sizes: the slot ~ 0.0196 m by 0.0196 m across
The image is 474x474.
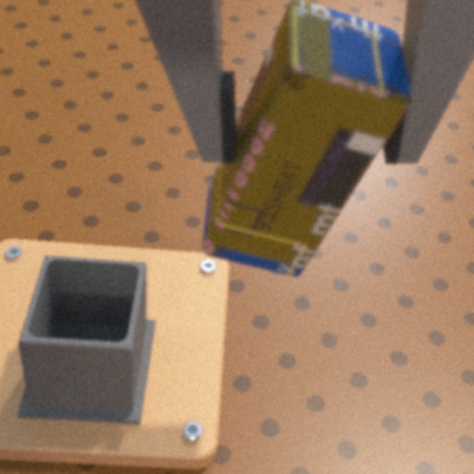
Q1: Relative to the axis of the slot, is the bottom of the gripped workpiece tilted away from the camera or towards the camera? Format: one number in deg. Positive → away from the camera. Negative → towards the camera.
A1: 3

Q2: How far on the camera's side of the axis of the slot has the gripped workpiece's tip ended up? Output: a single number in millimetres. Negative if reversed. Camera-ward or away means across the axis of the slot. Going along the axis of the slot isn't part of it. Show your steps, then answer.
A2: Bottom at [254, 225], slot at [86, 299]
Gap along the axis ≈ 29.1 mm
Pushed straight in, it lands at [241, 320]
Its miss has a component of 23.0 px towards the camera
Scale that way ≈ 4.04 px/mm
Offset = 23.0 / 4.04 = 5.7 mm
So: 5.7

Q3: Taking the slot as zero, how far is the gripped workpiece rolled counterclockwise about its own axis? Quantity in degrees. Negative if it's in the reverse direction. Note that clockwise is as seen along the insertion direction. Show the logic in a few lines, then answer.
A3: Across its bottom, its midline runs from [205, 213] to [302, 237]
Matched to the slot, that would run from [205, 213] to [302, 237]
So it's rolled about 0°
So: 0

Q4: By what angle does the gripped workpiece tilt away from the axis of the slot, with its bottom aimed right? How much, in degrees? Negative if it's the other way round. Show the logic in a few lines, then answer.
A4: Bottom at [254, 225]
30 mm back along its center line: [316, 109]
If it were straight, that would be at [272, 98]
The difference has a component of 44.3 px right
At about 6.21 px/mm, that's 44.3 / 6.21 = 7.1 mm
Its top leans asin(7.1 / 30) = 14° that way, so its bottom points left
So: -14
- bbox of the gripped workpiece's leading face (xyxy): [200, 176, 303, 278]
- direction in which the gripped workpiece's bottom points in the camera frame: [-0.36, 0.71, 0.61]
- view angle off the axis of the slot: 37°
